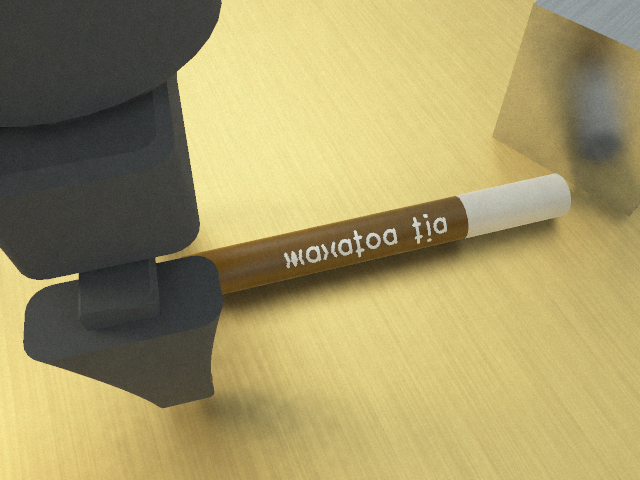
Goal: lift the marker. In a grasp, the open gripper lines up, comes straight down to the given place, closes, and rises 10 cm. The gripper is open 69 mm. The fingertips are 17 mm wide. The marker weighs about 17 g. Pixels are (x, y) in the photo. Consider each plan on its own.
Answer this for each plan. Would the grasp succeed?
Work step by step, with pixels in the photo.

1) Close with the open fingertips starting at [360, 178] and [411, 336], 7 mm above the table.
Way in: clear.
The fingers overlap it by 9 mm from their tips.
Width at the pads: 15 mm
Once gripped, the pads press on it head-on.
Weight: about 17 g
Center of mass: [381, 234], 1 mm horizontally from the middle of where it's gripped
The pads can hold that.
Answer: Yes

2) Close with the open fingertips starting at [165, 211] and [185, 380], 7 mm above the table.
Way in: clear.
The fingers overlap it by 10 mm from their tips.
Width at the pads: 15 mm
Once gripped, the pads press on it head-on.
Weight: about 17 g
Center of mass: [381, 234], 69 mm horizontally from the middle of where it's gripped
The pads can hold that.
Answer: Yes
